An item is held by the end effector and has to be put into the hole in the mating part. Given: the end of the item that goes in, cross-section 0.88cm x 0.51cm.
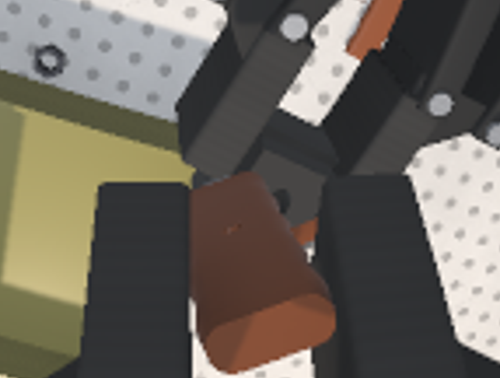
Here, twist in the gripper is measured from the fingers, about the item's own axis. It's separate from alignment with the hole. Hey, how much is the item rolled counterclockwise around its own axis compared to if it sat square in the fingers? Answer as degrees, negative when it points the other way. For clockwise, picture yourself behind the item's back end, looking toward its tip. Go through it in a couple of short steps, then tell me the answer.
Across its tip, its midline runs from (197, 198) to (238, 183)
Square in the fingers, that would run from (196, 192) to (240, 190)
So it's rolled about 19° counterclockwise
So: +19
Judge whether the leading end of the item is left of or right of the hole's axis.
left
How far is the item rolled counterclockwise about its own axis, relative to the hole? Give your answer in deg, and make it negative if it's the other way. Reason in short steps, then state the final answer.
Across its tip, its midline runs from (197, 198) to (238, 183)
Matched to the hole, that would run from (207, 209) to (229, 172)
So it's rolled about 42° clockwise
So: -42
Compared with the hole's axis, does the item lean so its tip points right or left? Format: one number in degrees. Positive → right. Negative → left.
-3
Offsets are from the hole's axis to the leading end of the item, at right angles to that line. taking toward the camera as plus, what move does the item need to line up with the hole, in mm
-14.9 mm
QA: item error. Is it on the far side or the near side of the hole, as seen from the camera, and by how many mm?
Near side, 14.9 mm
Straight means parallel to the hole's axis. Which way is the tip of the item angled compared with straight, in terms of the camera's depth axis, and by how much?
Away from the camera, 13°
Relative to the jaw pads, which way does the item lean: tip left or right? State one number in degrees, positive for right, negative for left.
-4
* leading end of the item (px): (218, 191)
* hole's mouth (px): (273, 208)
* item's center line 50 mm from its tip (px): (265, 319)
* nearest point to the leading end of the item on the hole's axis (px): (286, 249)
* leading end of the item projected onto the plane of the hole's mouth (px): (210, 152)
